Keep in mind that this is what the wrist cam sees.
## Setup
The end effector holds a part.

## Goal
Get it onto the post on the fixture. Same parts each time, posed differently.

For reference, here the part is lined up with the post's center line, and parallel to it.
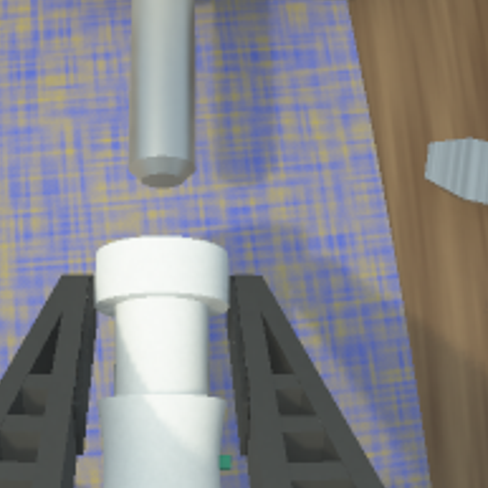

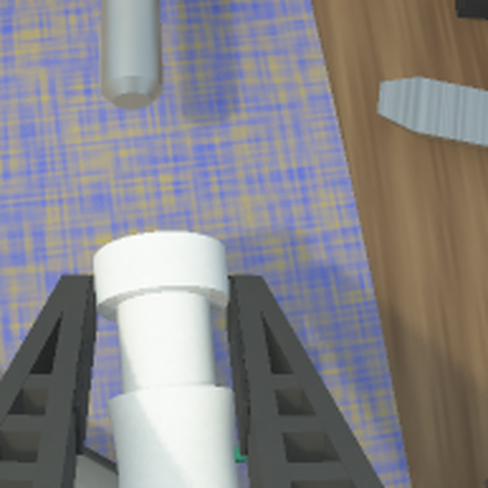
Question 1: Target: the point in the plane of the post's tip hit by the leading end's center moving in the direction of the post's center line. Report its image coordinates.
(154, 83)

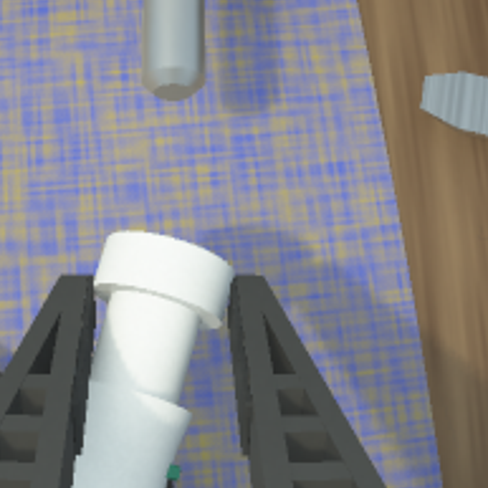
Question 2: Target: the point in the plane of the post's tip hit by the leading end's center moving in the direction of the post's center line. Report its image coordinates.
(171, 87)

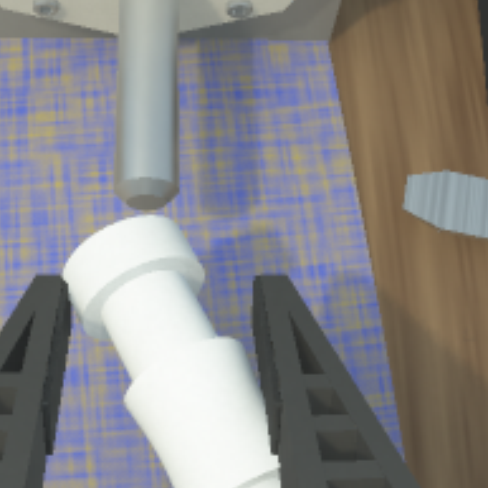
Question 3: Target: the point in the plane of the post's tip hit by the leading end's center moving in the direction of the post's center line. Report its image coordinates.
(123, 192)

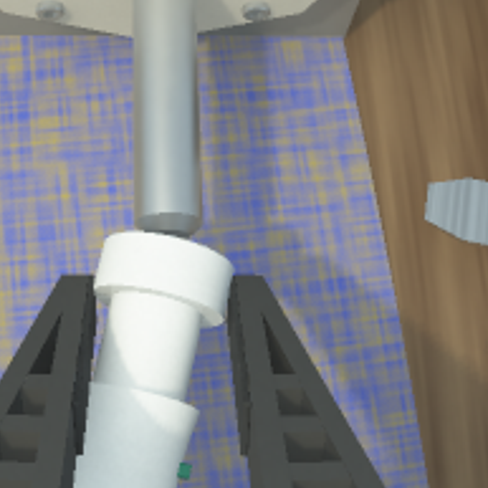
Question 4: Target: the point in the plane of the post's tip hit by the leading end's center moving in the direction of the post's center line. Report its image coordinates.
(168, 236)

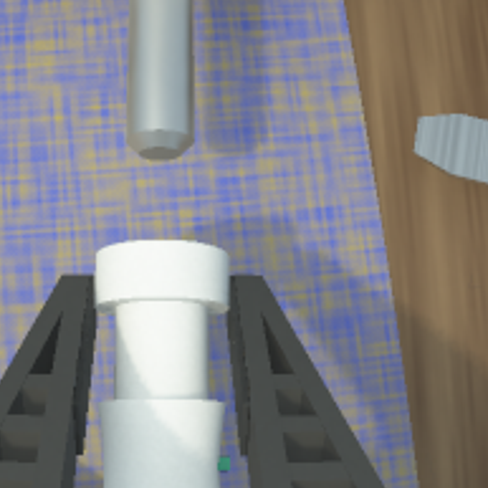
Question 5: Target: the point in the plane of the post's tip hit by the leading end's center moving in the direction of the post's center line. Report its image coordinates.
(162, 156)

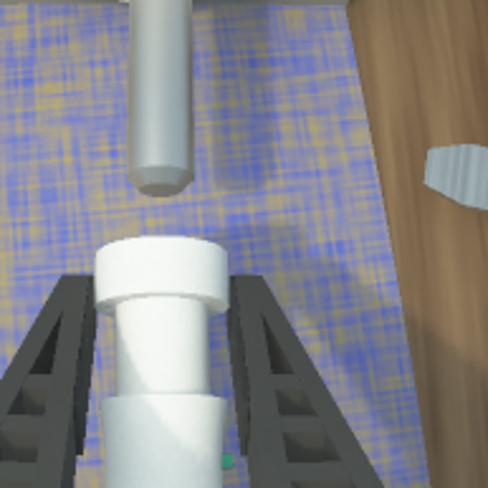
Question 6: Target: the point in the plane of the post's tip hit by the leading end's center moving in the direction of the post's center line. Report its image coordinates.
(161, 190)

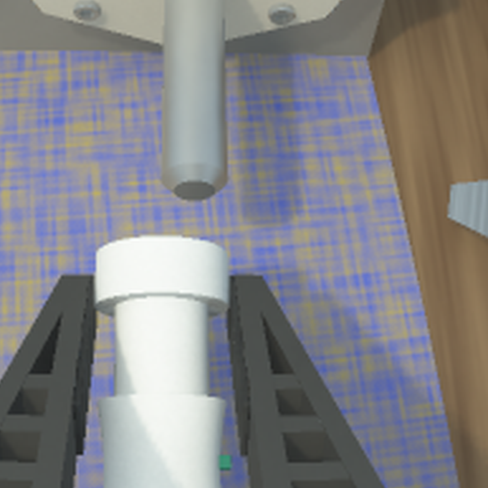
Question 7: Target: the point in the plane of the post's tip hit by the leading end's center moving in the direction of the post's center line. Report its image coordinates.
(163, 189)
